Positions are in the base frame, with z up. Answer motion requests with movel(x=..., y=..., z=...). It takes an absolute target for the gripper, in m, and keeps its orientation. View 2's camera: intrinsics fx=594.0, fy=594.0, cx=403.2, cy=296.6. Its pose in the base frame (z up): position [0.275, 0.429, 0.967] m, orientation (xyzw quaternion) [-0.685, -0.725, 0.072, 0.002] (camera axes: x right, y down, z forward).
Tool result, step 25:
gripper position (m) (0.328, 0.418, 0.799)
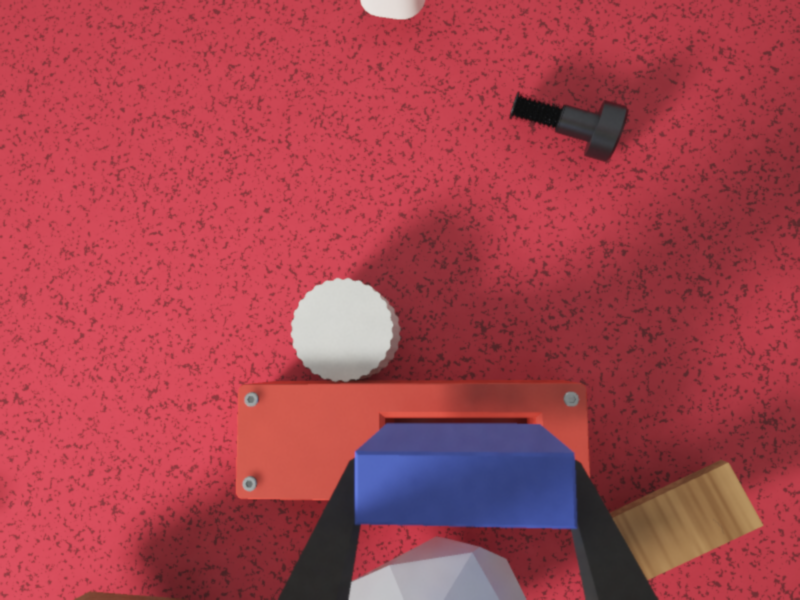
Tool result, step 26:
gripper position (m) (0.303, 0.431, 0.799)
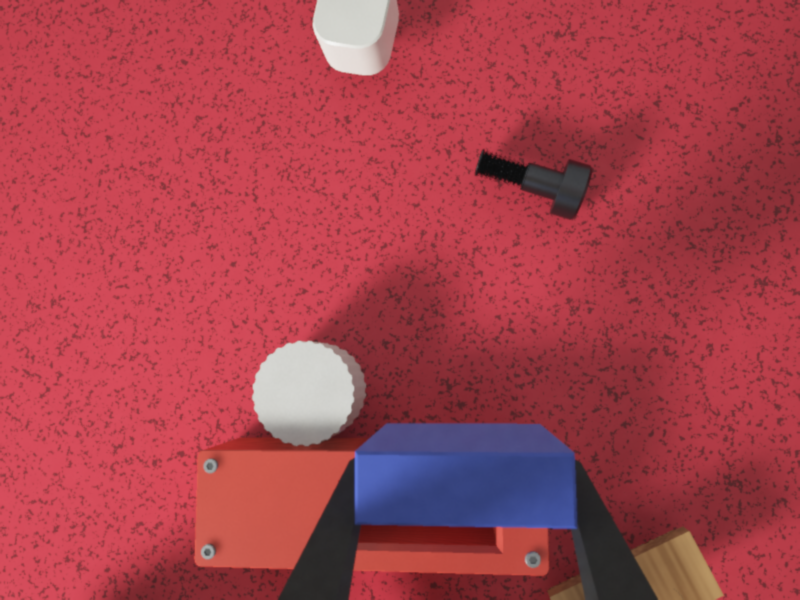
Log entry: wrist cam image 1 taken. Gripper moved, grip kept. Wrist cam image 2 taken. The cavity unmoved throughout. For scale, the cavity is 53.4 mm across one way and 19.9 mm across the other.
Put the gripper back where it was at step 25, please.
movel(x=0.328, y=0.418, z=0.799)
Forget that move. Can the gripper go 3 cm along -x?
movel(x=0.273, y=0.431, z=0.799)
